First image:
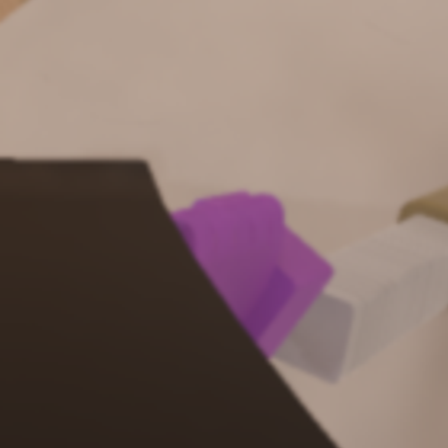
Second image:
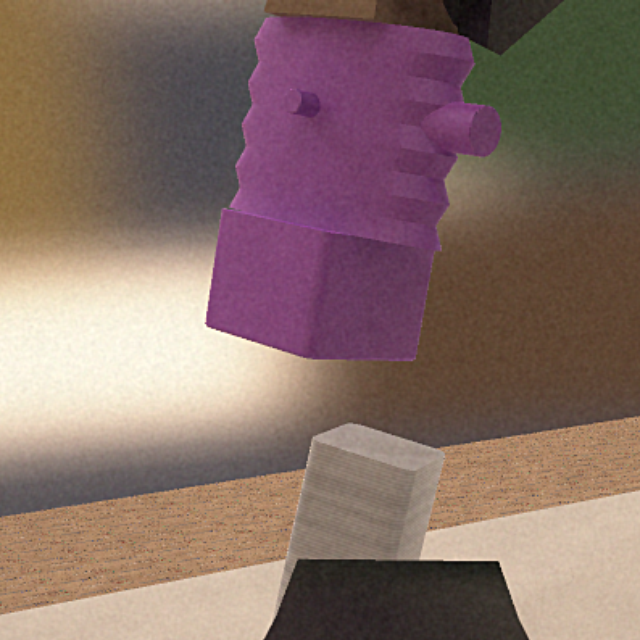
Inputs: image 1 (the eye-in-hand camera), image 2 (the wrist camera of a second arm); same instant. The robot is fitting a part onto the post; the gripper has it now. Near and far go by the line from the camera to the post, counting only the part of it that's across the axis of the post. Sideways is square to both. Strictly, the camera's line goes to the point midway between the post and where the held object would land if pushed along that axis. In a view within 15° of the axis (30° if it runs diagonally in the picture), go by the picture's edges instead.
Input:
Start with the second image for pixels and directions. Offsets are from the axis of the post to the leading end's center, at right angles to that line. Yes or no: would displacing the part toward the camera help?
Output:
No

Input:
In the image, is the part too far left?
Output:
Yes

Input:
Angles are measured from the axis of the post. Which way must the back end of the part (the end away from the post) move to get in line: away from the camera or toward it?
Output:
Toward it

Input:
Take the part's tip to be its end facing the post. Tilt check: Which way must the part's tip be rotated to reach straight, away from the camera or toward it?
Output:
The tip must be rotated 3° away from the camera.

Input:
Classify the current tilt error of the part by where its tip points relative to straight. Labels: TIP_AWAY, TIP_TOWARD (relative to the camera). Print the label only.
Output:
TIP_TOWARD

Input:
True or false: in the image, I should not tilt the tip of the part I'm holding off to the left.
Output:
False

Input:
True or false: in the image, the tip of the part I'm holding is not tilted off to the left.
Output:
True

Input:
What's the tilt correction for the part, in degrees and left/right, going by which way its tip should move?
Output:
3° left
